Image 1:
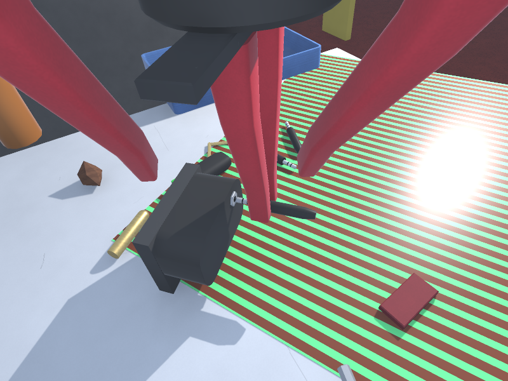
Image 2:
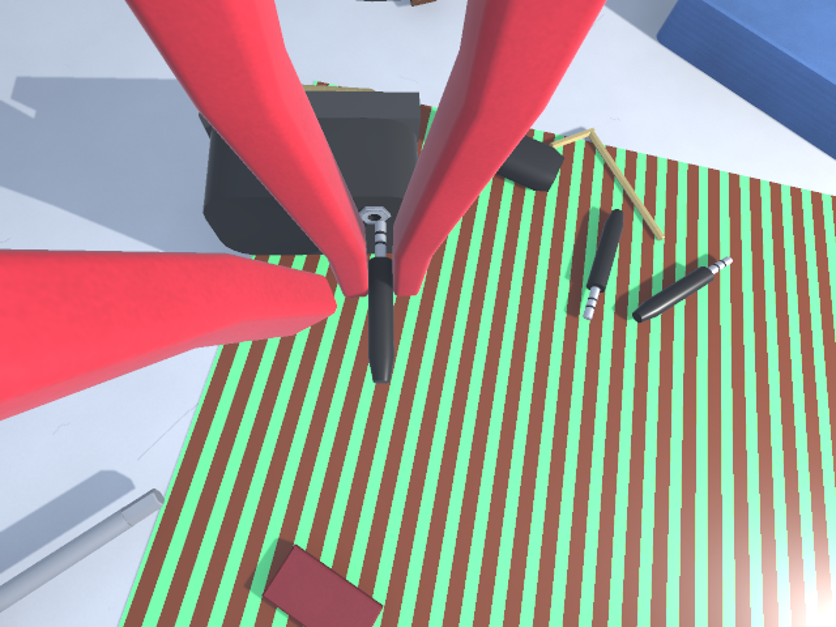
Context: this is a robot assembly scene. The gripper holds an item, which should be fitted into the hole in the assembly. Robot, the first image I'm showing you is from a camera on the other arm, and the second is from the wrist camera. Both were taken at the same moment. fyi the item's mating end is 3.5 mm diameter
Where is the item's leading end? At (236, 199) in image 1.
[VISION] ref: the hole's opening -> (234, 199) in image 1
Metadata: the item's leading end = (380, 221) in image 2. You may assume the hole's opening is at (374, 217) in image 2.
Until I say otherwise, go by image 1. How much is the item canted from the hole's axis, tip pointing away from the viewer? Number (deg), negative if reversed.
+1
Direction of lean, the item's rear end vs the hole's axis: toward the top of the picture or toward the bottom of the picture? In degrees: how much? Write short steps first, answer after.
Tip at (236, 199)
50 mm back along its center line: (313, 214)
If it were straight, that would be at (313, 213)
The difference has a component of 1.6 px toward the bottom of the picture
At about 1.64 px/mm, that's 1.6 / 1.64 = 1.0 mm
Its rear end leans asin(1.0 / 50) = 1° that way, so its tip points toward the top of the picture
Answer: Down, 1 degree
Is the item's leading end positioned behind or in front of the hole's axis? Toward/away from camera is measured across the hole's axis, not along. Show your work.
Image 1: tip at (236, 199), hole at (234, 199)
Image 2: tip at (380, 221), hole at (374, 217)
Let g be the gap along the axis, d the offset away from image 1's camera, and s the offset downward in image 1
s ≈ 0.2 mm
In image 1 it looks 1.1 mm out along the axis: 0.95 g + 0.31 d = 1.1
In image 2 it looks 1.8 mm across the axis (right is positive): 0.65 d - 0.76 s = 1.8
Solving: g = 0.2 mm, d = 3.0 mm
Answer: Behind
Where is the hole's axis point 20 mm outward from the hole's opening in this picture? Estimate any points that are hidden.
(264, 204)
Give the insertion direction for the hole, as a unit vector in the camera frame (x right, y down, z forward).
[-0.95, -0.16, 0.26]
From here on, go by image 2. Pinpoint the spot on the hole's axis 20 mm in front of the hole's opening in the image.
(376, 275)
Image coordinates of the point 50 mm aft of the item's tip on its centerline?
(381, 376)
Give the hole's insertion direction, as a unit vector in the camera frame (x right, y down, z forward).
[-0.05, -0.95, 0.32]
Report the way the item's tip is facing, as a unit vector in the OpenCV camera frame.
[-0.03, -0.95, 0.32]
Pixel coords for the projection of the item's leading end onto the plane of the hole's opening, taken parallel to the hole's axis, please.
(380, 221)
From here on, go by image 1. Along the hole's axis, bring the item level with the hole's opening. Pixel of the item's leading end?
(236, 199)
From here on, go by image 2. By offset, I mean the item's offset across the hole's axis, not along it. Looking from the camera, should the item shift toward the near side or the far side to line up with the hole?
Near side
